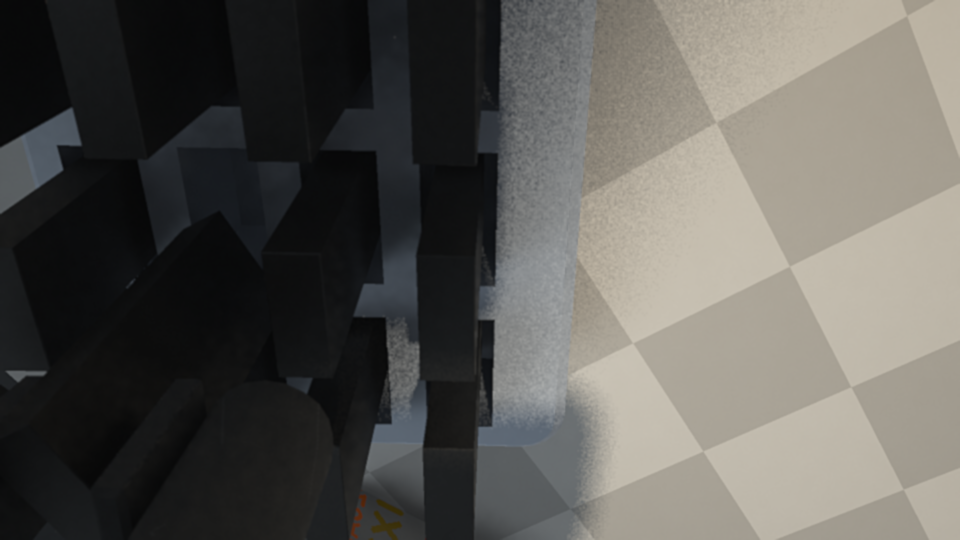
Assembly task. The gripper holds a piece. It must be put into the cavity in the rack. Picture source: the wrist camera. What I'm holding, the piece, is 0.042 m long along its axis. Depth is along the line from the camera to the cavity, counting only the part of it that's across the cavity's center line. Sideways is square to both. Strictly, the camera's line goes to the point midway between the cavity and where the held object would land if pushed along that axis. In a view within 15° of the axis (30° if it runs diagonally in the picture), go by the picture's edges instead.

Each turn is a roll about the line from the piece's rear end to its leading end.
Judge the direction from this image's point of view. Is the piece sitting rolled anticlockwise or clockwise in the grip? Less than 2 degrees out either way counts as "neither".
Anticlockwise
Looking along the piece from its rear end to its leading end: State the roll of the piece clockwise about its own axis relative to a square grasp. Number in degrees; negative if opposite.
-28
